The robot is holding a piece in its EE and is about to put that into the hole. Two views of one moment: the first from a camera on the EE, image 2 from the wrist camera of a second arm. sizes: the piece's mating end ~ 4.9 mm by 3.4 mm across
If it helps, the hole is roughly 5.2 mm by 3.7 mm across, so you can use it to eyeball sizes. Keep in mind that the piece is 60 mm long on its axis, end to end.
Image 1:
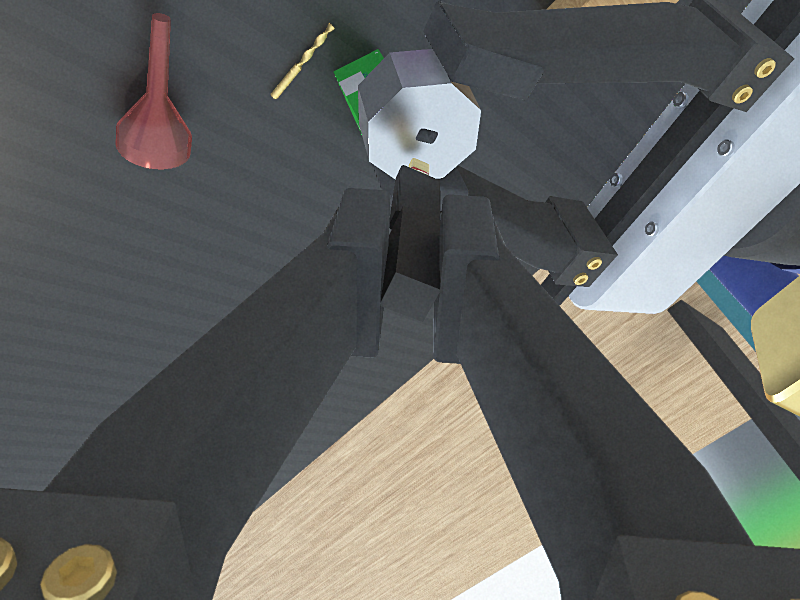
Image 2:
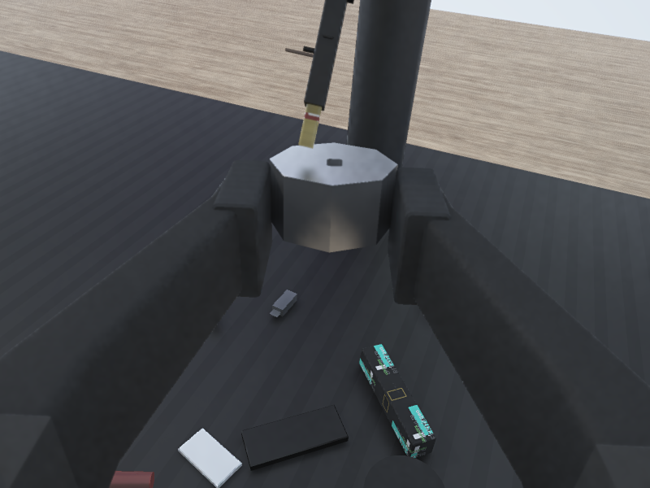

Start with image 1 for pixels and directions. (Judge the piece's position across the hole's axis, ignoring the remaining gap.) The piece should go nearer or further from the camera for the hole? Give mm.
Nearer, 5 mm.
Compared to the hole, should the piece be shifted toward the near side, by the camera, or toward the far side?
Toward the near side, 5 mm.
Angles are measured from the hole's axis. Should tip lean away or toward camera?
toward
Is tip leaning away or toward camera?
away
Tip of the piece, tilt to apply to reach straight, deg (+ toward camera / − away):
20.8°
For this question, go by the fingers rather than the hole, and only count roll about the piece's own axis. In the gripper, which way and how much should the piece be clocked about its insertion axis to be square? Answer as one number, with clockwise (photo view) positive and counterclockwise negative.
-20.3°
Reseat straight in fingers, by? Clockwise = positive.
-20.3°
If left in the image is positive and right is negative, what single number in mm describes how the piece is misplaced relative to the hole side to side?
+4 mm
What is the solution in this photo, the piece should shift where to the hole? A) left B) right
B
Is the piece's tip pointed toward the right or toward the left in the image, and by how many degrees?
Toward the right, 8.0°
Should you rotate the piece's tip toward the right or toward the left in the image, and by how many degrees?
Toward the left, 8.0°
